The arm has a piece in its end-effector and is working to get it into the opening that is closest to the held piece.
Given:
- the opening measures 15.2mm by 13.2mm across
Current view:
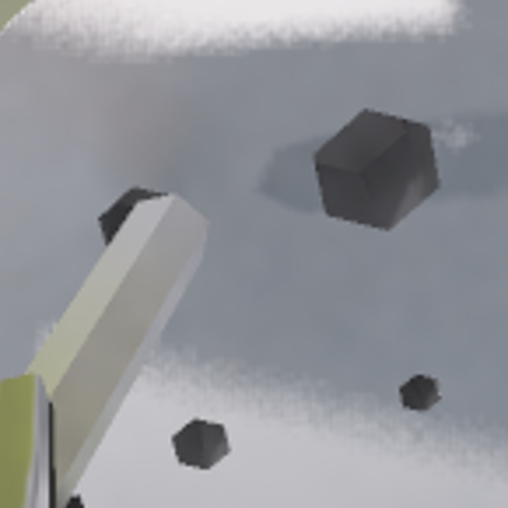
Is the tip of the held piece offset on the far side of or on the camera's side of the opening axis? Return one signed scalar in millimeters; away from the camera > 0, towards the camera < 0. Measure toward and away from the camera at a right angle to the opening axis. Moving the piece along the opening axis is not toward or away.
-5.0
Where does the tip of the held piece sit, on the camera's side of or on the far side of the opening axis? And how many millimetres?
camera's side, 5.0 mm
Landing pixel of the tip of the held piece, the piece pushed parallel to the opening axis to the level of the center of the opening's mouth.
(163, 196)
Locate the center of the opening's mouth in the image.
(143, 229)
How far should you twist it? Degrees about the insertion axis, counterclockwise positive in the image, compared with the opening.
+23
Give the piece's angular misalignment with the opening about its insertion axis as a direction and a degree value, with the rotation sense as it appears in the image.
clockwise 23 deg
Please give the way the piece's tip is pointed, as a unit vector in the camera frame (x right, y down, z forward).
[0.36, -0.50, 0.79]
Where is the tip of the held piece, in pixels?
(170, 230)
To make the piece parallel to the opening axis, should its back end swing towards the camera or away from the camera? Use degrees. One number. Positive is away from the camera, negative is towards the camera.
-3
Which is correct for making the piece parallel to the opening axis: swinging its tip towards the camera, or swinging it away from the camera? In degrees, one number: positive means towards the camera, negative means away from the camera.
-3
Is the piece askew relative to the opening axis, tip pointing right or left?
right
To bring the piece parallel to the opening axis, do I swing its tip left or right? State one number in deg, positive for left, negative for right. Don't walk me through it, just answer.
+21
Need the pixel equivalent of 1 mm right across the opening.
6.2
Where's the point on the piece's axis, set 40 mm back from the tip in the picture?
(84, 372)
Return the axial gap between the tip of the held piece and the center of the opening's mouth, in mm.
14.2 mm
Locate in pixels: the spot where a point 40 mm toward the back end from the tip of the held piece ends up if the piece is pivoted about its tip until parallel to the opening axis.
(193, 349)
